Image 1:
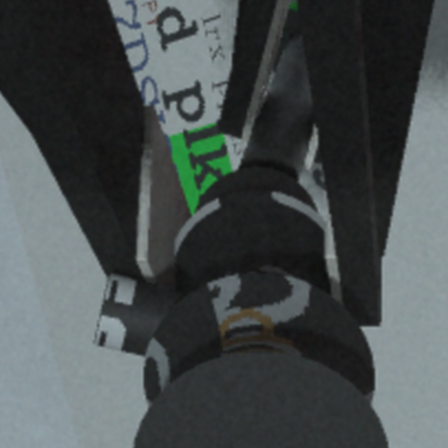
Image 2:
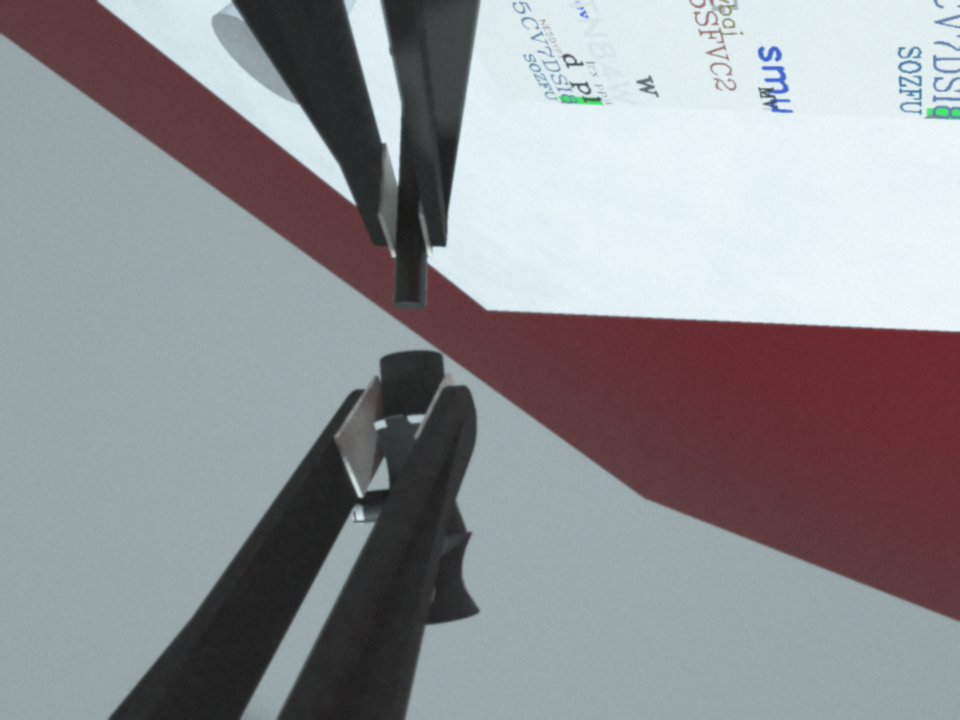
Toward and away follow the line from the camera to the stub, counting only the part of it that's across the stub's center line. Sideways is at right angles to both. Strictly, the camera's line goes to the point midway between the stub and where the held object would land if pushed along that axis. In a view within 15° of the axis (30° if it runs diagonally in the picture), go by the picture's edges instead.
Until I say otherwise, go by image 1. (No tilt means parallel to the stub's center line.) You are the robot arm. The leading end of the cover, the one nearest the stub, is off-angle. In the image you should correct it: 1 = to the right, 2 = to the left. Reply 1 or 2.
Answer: 1
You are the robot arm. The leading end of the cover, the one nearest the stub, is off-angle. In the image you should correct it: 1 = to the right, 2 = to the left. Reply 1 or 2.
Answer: 1
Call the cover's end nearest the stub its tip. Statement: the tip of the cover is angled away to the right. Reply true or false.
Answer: false
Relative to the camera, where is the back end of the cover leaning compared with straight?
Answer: Toward the camera
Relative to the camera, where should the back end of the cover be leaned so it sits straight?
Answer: Away from the camera
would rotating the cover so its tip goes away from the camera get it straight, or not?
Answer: no
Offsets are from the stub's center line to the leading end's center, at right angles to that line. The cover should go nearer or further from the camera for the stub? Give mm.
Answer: Nearer, 1.5 mm.
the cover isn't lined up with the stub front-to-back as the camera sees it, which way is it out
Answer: back, away from the camera
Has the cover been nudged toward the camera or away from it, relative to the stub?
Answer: Away from it
